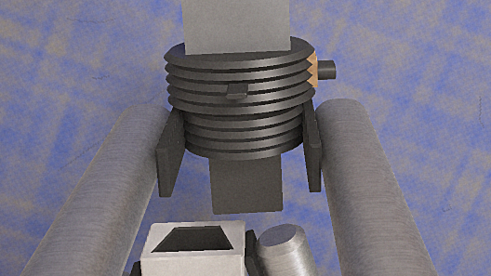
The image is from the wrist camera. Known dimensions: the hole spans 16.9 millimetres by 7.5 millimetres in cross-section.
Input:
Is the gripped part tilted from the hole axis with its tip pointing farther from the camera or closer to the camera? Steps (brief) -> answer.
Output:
Tip at (248, 204)
30 mm back along its center line: (241, 79)
If it were straight, that would be at (243, 80)
The difference has a component of 1.8 px farther from the camera
At about 1.81 px/mm, that's 1.8 / 1.81 = 1.0 mm
Its rear end leans asin(1.0 / 30) = 2° that way, so its tip points closer to the camera
So: closer
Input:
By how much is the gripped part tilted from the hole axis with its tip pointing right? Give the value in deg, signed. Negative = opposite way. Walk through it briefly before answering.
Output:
Tip at (248, 204)
30 mm back along its center line: (241, 79)
If it were straight, that would be at (243, 80)
The difference has a component of 2.3 px left
At about 4.79 px/mm, that's 2.3 / 4.79 = 0.5 mm
Its rear end leans asin(0.5 / 30) = 1° that way, so its tip points right
So: 1
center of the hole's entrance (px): (195, 238)
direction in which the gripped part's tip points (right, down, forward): [0.03, 0.97, 0.25]
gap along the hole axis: 8.0 mm
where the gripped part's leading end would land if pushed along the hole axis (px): (249, 235)
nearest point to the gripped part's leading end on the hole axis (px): (192, 207)
